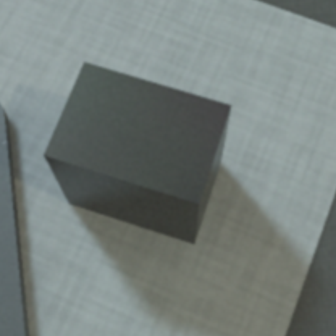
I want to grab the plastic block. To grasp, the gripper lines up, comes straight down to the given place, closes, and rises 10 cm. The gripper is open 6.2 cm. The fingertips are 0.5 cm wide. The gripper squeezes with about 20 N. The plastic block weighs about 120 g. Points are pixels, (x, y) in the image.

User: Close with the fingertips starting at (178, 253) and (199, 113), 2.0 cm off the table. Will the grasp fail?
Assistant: No
